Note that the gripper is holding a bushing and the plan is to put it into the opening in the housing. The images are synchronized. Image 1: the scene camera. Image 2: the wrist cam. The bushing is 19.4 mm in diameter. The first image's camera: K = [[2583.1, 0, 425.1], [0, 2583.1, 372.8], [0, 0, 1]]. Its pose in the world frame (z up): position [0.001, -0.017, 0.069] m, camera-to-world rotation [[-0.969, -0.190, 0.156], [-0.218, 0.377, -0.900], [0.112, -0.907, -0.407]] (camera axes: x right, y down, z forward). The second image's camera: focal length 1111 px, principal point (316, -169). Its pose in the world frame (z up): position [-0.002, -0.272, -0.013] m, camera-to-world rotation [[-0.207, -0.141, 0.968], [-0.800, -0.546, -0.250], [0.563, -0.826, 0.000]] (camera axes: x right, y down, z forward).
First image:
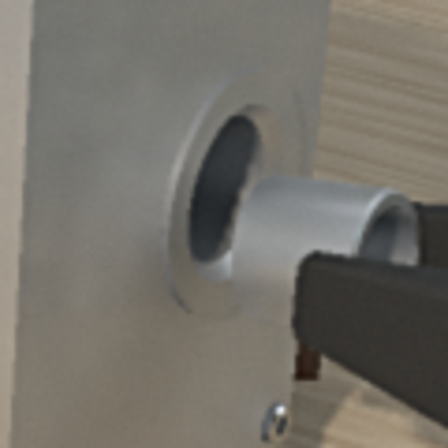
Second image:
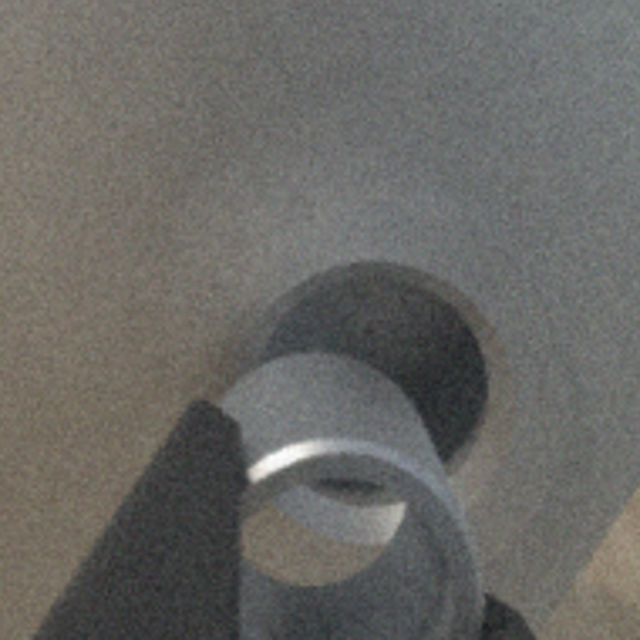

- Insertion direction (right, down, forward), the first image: [-0.88, -0.28, 0.38]
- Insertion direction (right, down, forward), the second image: [0.00, 0.00, 1.00]
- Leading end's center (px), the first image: (270, 248)

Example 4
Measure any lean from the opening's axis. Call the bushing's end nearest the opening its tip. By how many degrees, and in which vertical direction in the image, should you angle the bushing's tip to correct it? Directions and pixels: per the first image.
8° up

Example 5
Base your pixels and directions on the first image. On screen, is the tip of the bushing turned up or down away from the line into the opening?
down
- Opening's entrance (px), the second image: (374, 402)
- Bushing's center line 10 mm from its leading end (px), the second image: (324, 545)

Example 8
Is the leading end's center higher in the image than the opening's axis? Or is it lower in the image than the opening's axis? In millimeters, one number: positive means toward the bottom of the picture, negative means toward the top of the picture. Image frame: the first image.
5.7

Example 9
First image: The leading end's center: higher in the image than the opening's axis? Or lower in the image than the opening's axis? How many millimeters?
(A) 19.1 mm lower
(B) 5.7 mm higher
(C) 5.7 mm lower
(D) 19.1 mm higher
C
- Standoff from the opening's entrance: 7.2 mm
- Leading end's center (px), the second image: (313, 481)
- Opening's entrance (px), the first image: (237, 193)
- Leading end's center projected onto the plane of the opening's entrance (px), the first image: (222, 234)
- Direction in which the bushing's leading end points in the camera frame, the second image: [-0.08, 0.14, 0.99]
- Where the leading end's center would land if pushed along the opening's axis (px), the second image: (313, 432)

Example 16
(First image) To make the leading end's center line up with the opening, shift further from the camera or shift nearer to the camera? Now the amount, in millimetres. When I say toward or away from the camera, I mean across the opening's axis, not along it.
0.6 mm further
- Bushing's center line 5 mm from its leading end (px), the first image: (303, 253)
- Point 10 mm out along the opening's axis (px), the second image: (380, 470)
